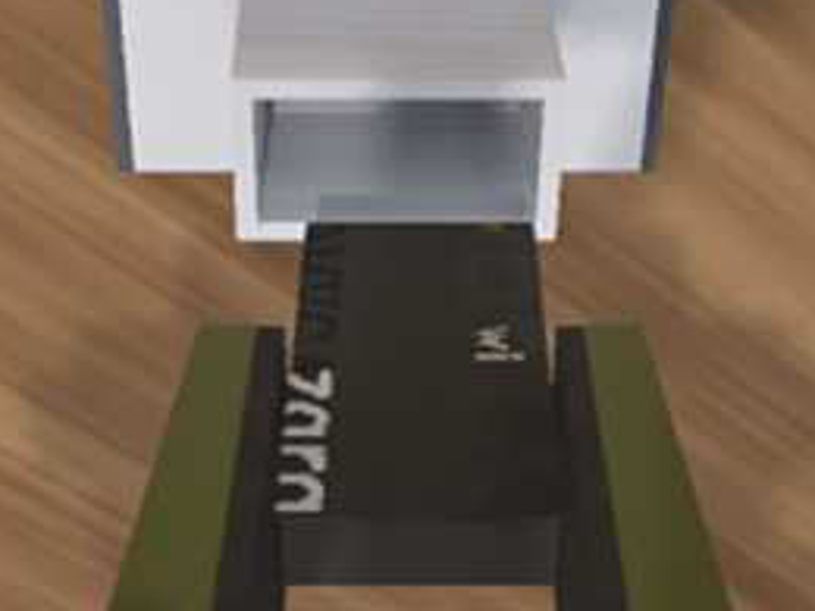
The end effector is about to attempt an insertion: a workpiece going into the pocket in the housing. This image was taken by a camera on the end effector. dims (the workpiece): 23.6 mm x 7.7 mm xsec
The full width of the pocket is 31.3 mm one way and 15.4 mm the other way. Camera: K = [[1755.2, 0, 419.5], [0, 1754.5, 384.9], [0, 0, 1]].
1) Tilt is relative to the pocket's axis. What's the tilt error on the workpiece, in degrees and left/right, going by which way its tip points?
2.1° right

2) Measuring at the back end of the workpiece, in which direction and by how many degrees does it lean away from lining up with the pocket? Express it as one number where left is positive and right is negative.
+2.1°

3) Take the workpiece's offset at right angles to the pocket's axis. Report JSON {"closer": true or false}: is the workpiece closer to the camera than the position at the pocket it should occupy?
{"closer": false}

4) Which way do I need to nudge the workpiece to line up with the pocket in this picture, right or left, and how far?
Left, 1.8 mm

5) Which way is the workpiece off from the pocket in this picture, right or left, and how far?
Right, 1.8 mm

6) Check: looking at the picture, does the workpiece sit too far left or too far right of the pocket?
Too far right
